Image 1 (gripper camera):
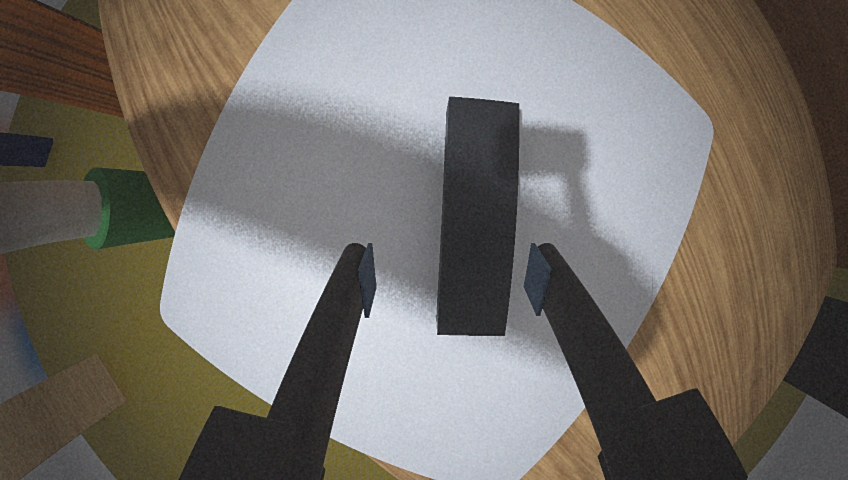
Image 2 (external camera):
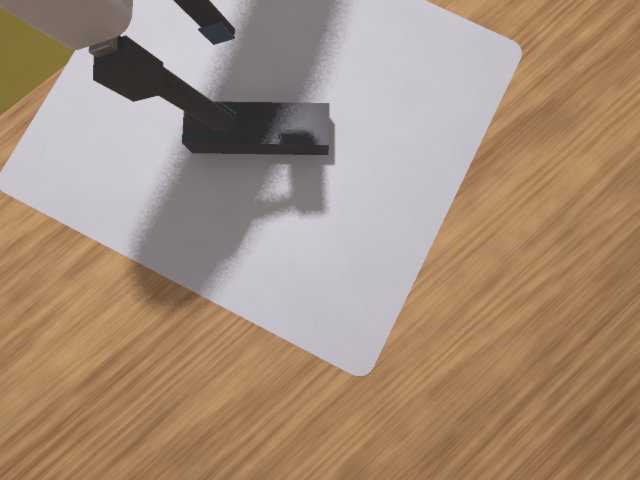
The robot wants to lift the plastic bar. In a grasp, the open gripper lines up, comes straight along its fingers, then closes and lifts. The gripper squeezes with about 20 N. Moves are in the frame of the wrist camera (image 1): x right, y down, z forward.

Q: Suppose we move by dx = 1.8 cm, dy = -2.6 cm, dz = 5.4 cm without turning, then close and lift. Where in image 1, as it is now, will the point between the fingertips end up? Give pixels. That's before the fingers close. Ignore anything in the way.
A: [474, 215]

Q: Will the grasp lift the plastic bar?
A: Yes.
